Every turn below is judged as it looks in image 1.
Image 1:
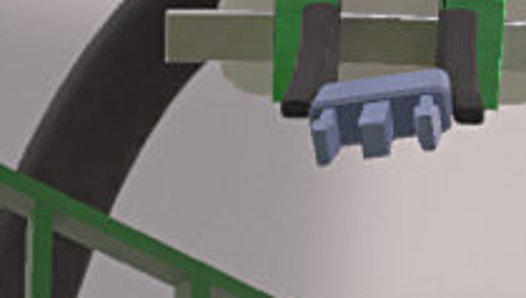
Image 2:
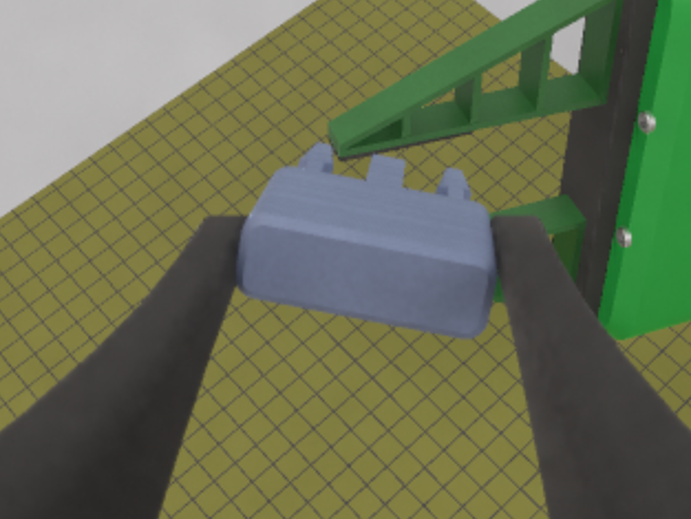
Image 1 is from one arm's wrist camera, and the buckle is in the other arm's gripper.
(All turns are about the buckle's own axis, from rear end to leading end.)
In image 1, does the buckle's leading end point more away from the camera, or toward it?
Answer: Toward
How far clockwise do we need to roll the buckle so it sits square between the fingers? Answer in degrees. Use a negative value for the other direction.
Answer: 10.8
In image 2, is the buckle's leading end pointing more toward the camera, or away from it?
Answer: Away
